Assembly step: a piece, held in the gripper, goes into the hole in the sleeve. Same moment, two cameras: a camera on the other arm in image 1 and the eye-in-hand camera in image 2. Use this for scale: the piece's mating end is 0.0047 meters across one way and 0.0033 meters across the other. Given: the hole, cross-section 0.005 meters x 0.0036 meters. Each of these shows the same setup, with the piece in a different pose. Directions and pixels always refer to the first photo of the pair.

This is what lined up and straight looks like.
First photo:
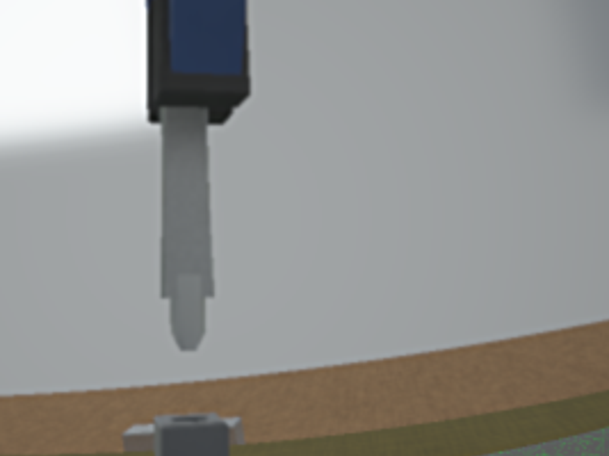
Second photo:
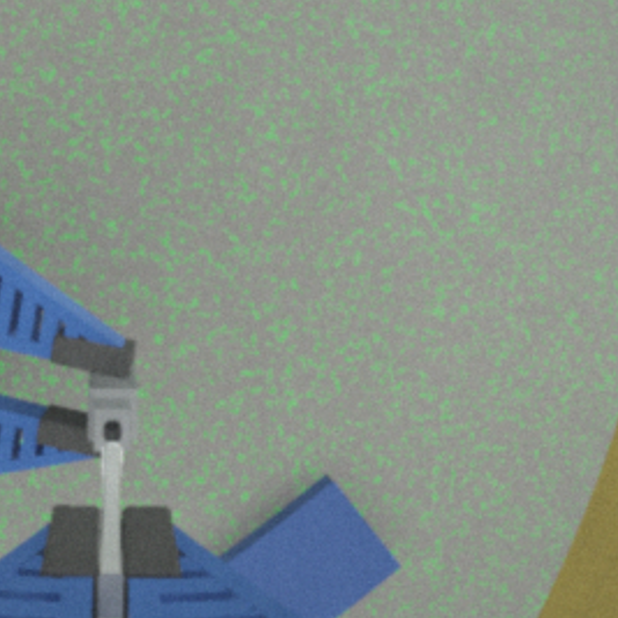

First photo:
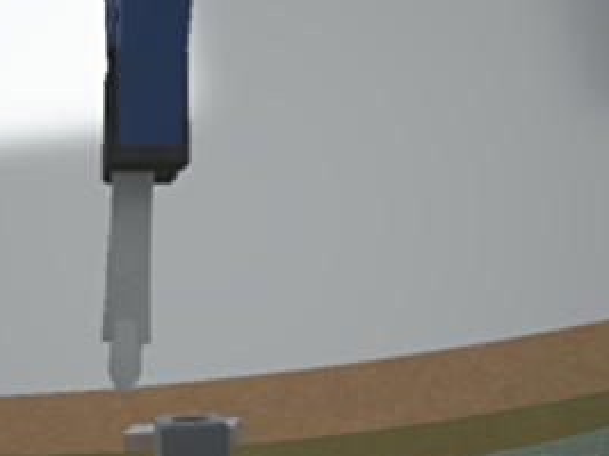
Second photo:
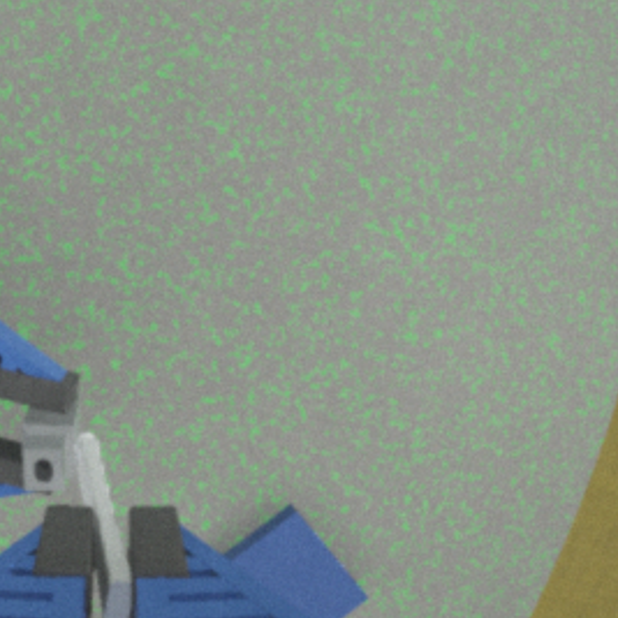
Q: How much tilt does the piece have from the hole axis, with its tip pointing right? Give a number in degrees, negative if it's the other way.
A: -3
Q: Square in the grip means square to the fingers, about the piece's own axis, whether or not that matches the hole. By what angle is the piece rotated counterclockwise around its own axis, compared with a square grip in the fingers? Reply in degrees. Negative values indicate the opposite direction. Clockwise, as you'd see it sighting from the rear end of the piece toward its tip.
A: -8
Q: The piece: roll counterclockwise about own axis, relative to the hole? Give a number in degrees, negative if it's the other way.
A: -8
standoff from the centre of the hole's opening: 3 mm

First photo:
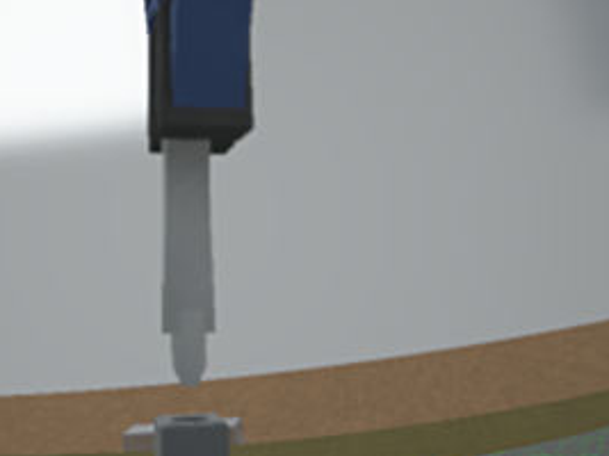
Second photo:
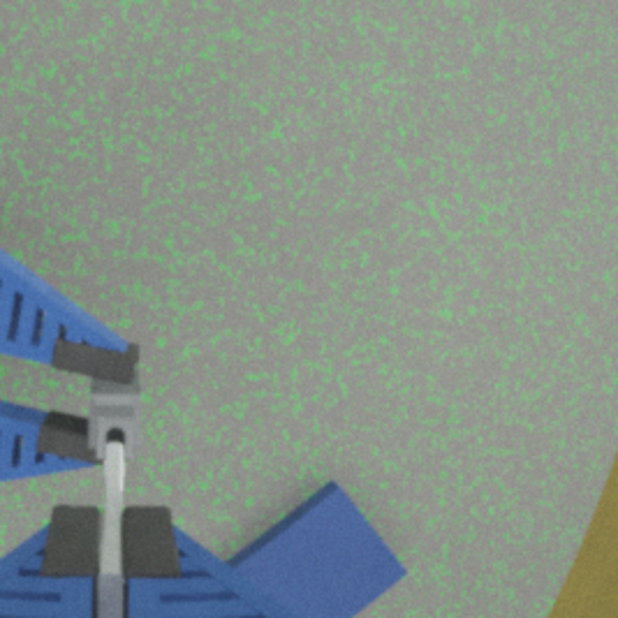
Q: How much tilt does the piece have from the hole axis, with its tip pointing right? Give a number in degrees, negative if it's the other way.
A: 0
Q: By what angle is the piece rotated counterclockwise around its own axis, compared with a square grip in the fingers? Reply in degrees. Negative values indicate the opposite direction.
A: 0
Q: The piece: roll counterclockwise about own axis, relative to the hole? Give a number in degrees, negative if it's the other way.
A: 0
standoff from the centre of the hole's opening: 5 mm

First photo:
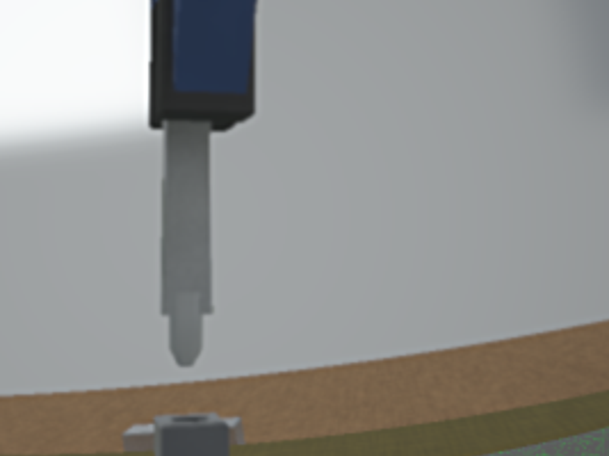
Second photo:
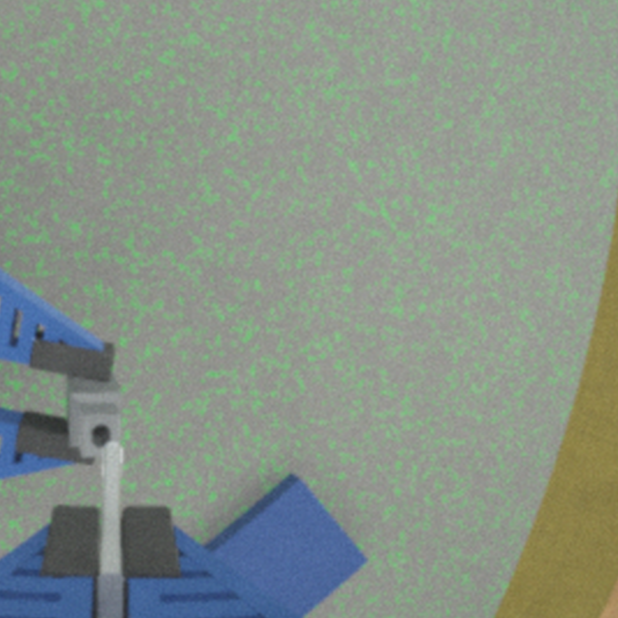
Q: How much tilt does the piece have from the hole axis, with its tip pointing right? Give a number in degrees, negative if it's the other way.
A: -1
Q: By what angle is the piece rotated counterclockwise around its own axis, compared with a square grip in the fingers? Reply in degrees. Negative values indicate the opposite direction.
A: 0
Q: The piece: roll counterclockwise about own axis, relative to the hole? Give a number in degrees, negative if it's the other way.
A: 0
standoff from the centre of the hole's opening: 7 mm
